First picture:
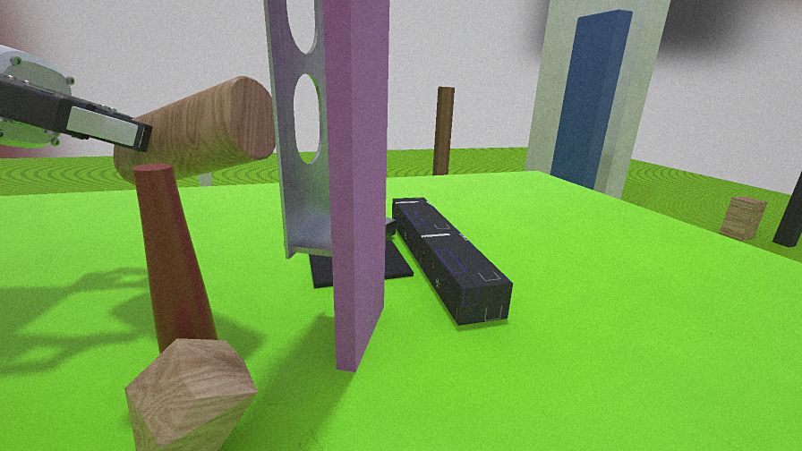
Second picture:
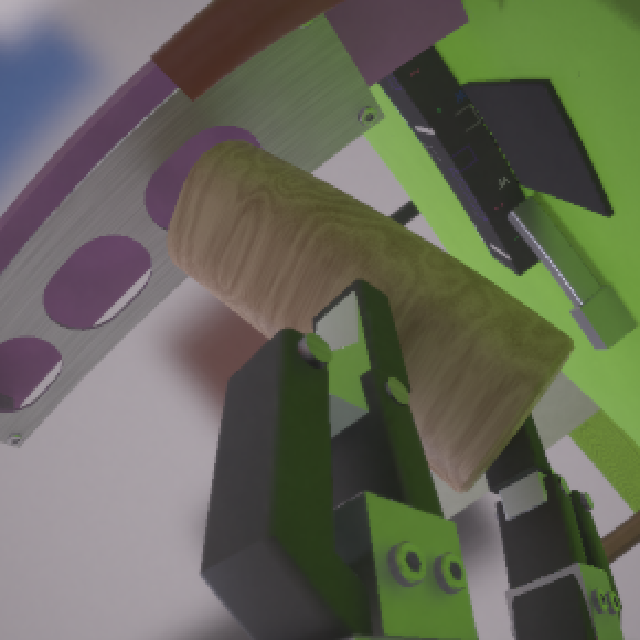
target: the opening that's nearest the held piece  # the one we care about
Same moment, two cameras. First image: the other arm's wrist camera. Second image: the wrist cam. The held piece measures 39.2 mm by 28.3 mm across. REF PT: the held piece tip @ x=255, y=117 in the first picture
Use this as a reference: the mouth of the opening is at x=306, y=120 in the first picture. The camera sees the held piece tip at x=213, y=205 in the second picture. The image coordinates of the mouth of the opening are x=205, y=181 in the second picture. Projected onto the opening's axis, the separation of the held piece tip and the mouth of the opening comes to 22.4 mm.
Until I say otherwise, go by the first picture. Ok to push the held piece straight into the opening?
Not yet. Tilt the held piece's rear end 15 degrees toward the top of the picture and 15 degrees to the near side, pivoting on its leading end. Roll it 26 degrees clockwise, as seen from its rear end. Move the held piece 6 mm to the far side. Then guide it straight in.

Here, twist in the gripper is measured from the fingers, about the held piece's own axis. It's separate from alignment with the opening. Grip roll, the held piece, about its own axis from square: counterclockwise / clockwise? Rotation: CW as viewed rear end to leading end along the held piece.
counterclockwise
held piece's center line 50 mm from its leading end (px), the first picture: x=188, y=138
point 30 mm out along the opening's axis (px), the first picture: x=247, y=116
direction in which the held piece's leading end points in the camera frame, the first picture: [0.89, -0.10, -0.45]
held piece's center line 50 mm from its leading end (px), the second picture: x=355, y=299
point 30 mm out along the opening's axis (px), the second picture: x=237, y=231
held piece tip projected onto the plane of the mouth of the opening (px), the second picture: x=192, y=170
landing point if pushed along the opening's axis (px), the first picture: x=300, y=120

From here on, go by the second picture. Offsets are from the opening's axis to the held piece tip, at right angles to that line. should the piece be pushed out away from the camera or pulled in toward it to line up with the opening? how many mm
pushed out away from the camera, 6 mm
